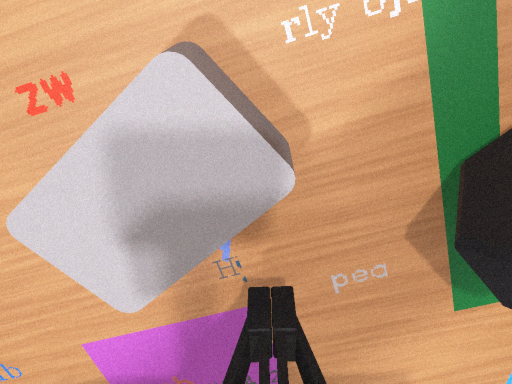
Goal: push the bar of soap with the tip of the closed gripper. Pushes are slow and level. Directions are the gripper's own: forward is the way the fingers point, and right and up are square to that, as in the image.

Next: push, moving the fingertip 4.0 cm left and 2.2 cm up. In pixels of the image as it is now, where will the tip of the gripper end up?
(153, 254)

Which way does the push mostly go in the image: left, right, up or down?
left

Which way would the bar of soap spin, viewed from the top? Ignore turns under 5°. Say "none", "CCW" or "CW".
CW

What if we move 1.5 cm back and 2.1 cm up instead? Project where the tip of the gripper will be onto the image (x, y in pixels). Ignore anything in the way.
(270, 282)
